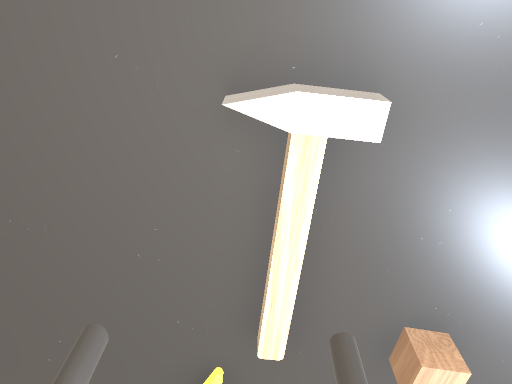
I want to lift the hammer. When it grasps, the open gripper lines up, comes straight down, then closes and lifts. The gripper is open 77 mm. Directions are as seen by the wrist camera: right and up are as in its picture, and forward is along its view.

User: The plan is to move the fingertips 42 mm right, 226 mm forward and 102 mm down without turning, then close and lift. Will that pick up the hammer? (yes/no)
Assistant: no

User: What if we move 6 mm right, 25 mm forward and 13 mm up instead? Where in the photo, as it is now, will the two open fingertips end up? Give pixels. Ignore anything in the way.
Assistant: (148, 279) and (332, 285)

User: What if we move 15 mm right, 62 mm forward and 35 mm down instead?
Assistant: (186, 354) and (335, 359)
